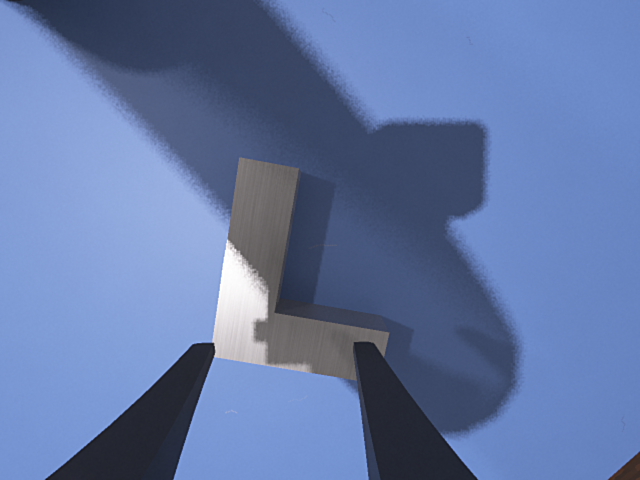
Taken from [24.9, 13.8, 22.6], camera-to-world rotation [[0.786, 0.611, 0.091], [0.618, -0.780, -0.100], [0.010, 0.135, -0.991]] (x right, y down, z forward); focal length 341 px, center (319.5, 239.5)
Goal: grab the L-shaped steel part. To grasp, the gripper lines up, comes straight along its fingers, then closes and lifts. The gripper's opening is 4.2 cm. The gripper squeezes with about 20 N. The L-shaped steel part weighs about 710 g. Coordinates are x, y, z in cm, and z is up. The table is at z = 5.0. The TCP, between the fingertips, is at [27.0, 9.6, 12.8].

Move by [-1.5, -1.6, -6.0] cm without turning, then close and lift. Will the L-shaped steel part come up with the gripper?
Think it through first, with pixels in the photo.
Open fingertips: [208, 297] and [295, 297]
Their height above the table: 1.8 cm
Way in: clear.
The fingers overlap it by 0.6 cm from their tips.
Width at the pads: 2.8 cm
Once gripped, the pads press on it about 10° from head-on.
Weight: about 710 g
Center of mass: [283, 290]
The pads can hold that.
Answer: Yes.
